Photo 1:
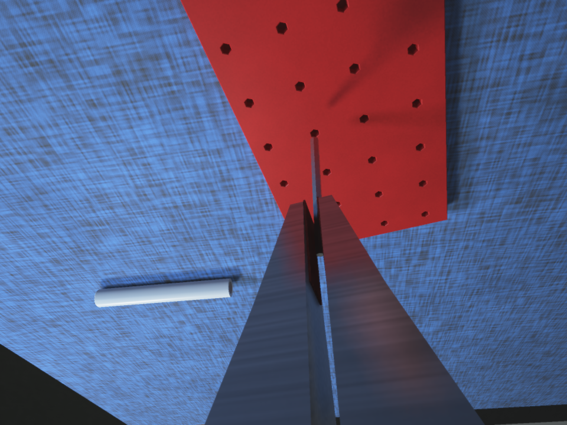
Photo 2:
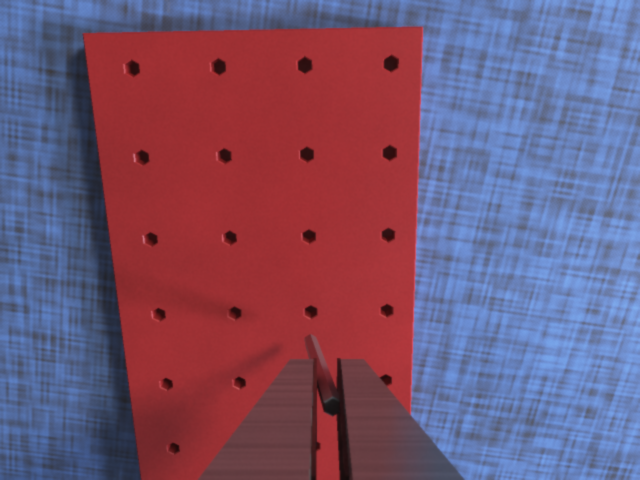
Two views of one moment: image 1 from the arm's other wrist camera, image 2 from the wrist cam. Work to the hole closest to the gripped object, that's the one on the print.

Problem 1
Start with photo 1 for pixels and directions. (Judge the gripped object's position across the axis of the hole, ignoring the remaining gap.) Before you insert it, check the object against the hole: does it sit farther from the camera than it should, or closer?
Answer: Closer
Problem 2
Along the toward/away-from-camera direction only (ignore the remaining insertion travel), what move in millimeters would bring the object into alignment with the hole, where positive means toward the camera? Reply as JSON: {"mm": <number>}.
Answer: {"mm": -4}
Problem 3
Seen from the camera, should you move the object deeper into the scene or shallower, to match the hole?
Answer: Deeper
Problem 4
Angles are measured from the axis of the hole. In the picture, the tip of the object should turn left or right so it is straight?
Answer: left
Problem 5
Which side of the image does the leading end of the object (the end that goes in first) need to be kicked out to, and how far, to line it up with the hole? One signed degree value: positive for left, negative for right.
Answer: 4°
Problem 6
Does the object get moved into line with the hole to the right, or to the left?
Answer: right
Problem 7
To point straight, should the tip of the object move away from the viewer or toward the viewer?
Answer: away
